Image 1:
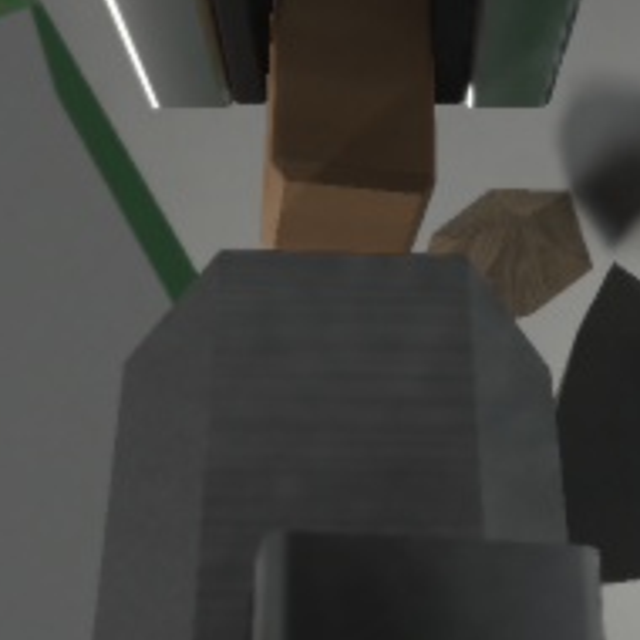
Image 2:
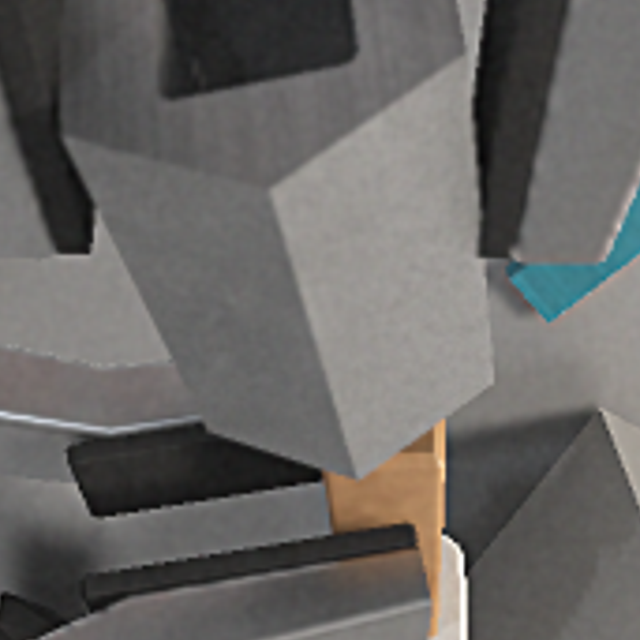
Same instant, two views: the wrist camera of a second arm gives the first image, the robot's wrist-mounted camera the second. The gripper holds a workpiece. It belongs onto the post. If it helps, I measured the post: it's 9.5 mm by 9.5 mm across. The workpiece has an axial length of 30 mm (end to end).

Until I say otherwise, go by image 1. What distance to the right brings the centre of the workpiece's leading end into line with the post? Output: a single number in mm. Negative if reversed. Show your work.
Leading end at (340, 361), post at (344, 225)
Gap along the axis ≈ 10.4 mm
Pushed straight on, it lands at (343, 199)
Its miss has a component of 1.7 px to the left
Scale that way ≈ 17.18 px/mm
Offset = 1.7 / 17.18 = 0.1 mm
Answer: 0.1

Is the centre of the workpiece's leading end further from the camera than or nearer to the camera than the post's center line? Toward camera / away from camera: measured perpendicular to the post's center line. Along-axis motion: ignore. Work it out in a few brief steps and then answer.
Image 1: leading end at (340, 361), post at (344, 225)
Image 2: leading end at (341, 339), post at (382, 409)
Let g be the gap along the axis, d the offset away from image 1's camera, and s the offset to the right in image 1
s ≈ -0.1 mm
In image 1 it looks 7.2 mm out along the axis: 0.84 g + 0.55 d = 7.2
In image 2 it looks -2.6 mm across the axis (right is positive): 1.0 d - 0.09 s = -2.6
Solving: g = 10.3 mm, d = -2.6 mm
Answer: Nearer

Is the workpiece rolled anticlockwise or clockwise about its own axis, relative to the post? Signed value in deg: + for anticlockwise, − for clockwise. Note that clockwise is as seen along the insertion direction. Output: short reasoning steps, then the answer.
Across its leading end, its midline runs from (138, 357) to (537, 364)
Matched to the post, that would run from (136, 345) to (532, 376)
So it's rolled about 7° anticlockwise
Answer: 7

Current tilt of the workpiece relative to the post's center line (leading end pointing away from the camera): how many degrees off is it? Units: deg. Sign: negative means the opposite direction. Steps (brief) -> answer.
If it were straight, the workpiece would be seen about 63° from end-on
It's seen about 58° from end-on
Its rear end leans 63 - 58 = 5° nearer to the camera, so its leading end points further from the camera
Answer: 5
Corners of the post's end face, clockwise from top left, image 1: (283, 179), (423, 194), (398, 266), (271, 254)
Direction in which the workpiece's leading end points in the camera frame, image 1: [-0.02, -0.86, 0.50]
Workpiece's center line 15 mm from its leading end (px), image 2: (303, 199)
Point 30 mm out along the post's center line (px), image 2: (369, 135)
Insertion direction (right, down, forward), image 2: [0.08, 0.38, 0.92]
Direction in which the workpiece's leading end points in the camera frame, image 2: [0.17, 0.38, 0.91]
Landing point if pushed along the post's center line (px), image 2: (348, 414)
